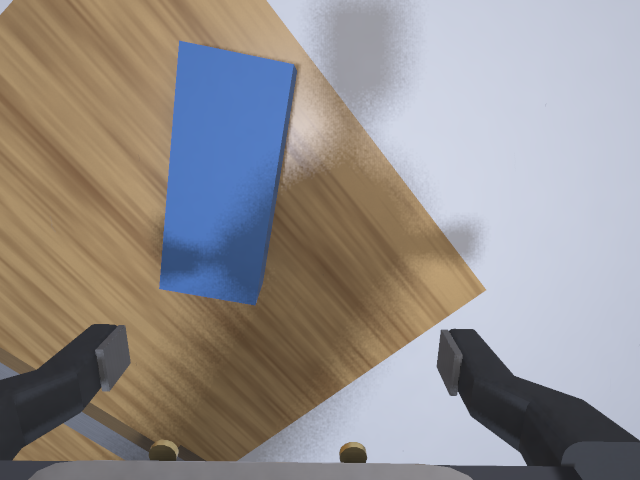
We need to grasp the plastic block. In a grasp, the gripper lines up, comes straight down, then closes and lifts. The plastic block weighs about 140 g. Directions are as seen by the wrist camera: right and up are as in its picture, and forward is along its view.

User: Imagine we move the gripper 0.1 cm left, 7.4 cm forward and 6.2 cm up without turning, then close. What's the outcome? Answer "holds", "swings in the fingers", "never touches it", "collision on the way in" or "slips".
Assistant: collision on the way in

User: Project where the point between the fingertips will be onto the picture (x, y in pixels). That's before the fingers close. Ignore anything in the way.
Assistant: (294, 181)

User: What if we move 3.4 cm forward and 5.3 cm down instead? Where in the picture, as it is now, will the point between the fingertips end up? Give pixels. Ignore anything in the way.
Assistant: (291, 455)

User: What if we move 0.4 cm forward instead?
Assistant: (284, 343)

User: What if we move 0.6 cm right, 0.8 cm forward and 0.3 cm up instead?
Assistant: (303, 329)

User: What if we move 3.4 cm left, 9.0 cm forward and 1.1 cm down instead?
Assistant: (235, 323)

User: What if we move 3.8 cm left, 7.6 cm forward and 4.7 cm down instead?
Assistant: (220, 401)

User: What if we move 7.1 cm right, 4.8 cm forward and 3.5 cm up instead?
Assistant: (459, 235)

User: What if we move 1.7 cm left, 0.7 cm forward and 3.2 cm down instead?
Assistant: (232, 436)

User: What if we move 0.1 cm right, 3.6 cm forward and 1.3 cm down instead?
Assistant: (294, 354)
